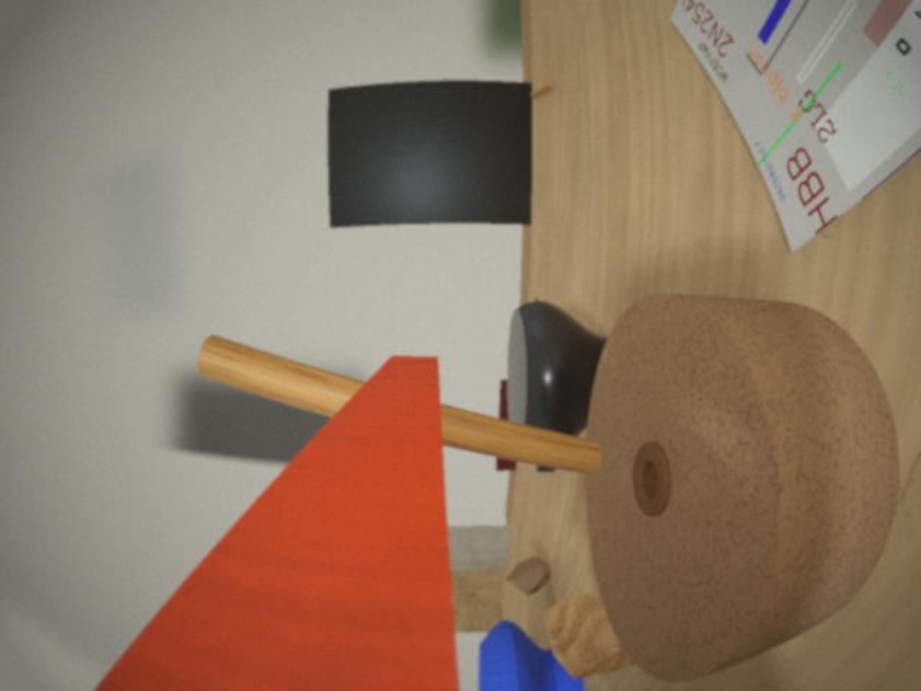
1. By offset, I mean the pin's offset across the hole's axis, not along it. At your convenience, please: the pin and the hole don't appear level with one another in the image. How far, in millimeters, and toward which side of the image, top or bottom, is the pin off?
Toward the top, 5.8 mm
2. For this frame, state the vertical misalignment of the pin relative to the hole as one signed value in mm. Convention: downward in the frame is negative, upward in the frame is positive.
+5.8 mm
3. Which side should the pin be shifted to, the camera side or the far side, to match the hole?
The camera side, 5.3 mm.
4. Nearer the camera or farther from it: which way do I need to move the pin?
Nearer the camera.
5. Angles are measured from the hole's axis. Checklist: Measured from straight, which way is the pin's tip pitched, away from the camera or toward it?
The tip is pitched 22° away from the camera.
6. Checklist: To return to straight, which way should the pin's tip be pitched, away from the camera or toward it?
The tip should be pitched 22° toward the camera.
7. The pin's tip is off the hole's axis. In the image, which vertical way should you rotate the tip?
Up
